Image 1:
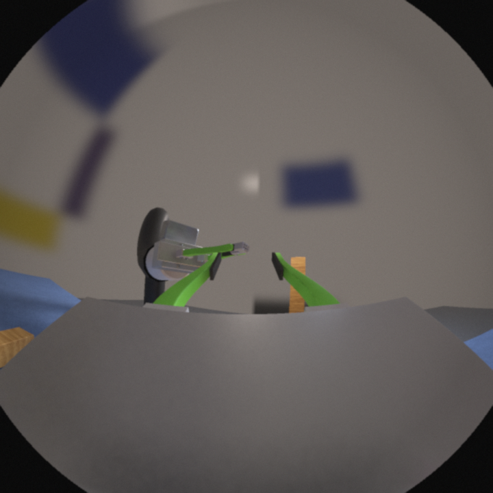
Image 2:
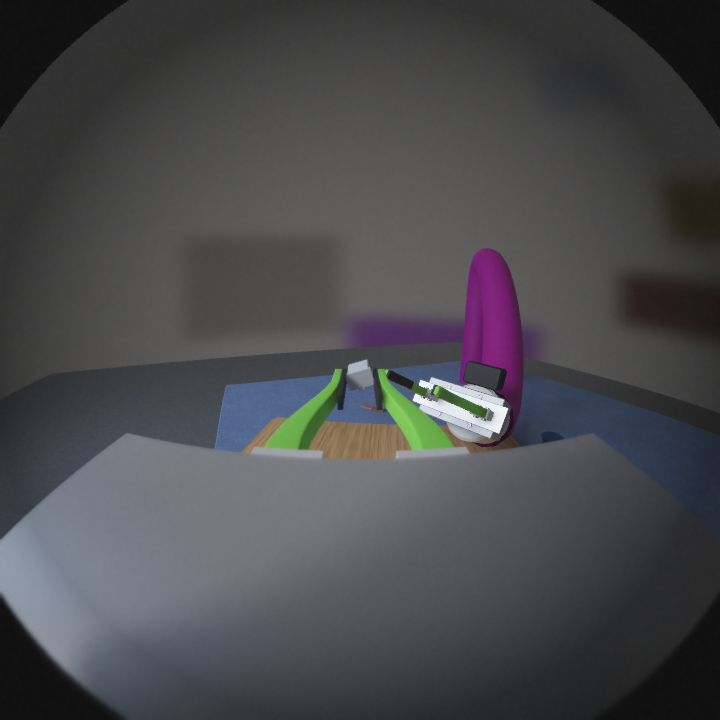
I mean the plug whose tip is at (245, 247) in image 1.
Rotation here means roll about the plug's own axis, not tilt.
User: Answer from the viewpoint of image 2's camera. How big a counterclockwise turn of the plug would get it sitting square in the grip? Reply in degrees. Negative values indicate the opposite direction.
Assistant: -17

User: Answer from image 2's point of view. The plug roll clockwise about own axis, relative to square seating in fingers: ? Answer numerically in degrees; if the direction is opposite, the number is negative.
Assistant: -17

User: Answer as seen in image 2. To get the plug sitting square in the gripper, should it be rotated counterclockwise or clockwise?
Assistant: clockwise

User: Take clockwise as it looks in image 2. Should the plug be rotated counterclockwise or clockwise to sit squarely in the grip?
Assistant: clockwise
